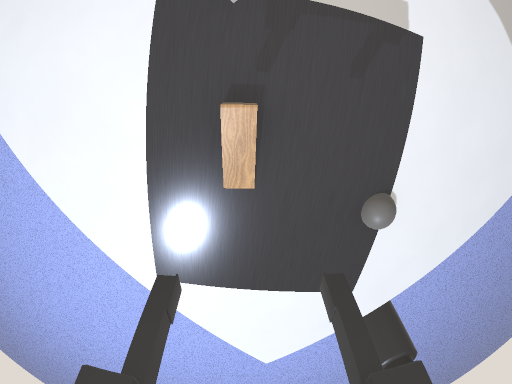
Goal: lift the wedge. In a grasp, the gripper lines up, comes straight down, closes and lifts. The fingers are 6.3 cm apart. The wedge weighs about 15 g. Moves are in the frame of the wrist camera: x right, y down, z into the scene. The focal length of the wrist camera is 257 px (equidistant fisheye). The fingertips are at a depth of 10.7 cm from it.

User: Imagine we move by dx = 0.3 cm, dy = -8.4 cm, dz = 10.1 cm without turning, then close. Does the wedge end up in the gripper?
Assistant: Yes.

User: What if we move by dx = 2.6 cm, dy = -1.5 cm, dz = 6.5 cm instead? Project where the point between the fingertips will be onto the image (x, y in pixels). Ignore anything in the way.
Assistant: (290, 228)

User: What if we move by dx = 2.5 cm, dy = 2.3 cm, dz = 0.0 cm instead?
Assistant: (305, 326)

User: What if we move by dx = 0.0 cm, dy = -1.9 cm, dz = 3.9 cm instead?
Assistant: (251, 228)

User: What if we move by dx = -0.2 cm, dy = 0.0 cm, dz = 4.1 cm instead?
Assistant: (248, 259)
